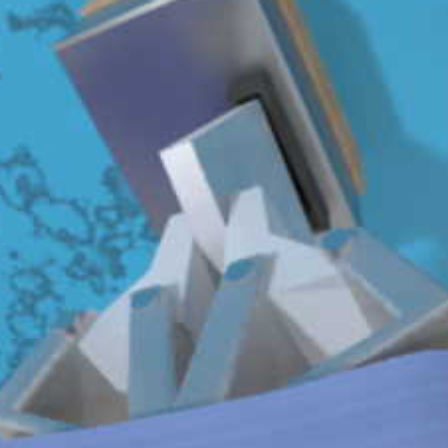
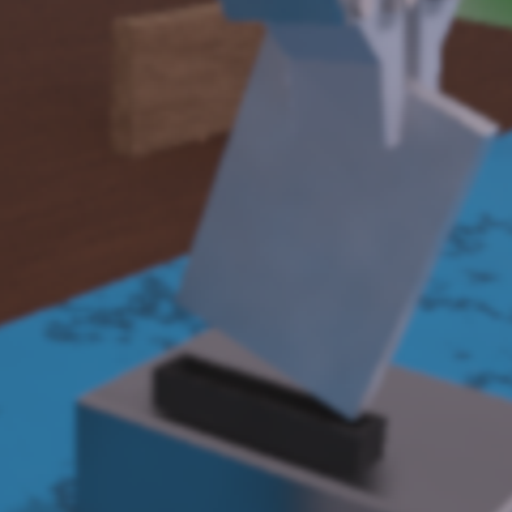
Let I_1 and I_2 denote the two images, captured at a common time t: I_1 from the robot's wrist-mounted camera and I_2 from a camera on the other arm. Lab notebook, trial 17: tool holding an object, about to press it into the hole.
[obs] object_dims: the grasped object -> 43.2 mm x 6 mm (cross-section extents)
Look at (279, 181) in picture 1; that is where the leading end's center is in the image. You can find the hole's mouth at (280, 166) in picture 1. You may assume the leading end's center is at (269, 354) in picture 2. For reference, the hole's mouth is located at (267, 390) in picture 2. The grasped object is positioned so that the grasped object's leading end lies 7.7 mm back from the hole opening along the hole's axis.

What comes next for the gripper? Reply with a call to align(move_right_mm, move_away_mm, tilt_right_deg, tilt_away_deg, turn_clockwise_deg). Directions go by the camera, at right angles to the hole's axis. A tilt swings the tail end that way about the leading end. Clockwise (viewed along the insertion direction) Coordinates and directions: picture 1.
align(0.0, -0.1, 8, 16, 1)
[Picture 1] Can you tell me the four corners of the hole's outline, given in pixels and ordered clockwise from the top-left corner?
(236, 100), (259, 92), (320, 226), (299, 233)
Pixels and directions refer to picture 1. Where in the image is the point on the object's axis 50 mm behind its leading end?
(236, 243)
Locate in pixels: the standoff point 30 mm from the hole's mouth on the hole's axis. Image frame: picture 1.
(274, 230)
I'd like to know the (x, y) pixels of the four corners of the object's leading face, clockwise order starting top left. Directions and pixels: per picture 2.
(173, 301), (191, 292), (367, 409), (352, 420)
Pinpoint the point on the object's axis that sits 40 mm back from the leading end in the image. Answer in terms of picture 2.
(341, 176)
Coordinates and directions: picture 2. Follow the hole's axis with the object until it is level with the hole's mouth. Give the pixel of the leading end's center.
(266, 390)
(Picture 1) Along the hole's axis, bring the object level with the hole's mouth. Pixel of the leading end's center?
(280, 167)
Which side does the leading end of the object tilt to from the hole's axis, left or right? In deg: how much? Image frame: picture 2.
Left, 15°
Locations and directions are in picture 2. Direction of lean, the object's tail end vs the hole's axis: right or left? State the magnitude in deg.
Right, 15°
